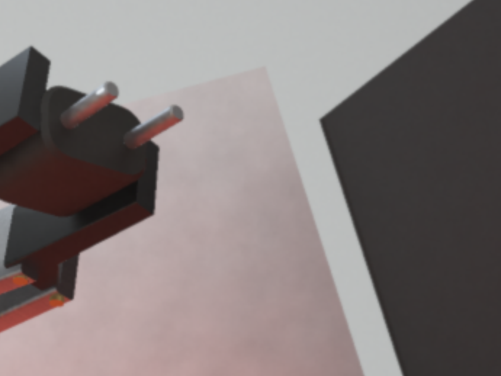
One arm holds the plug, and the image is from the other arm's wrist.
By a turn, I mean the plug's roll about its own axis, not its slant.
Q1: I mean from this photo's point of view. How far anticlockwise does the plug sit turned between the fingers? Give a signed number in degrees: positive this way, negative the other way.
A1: 14.5

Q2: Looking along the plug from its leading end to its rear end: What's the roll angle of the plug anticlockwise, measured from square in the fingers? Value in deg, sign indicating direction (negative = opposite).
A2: 14.5

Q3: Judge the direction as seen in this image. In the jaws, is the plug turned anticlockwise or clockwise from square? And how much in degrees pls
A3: 14.5° anticlockwise
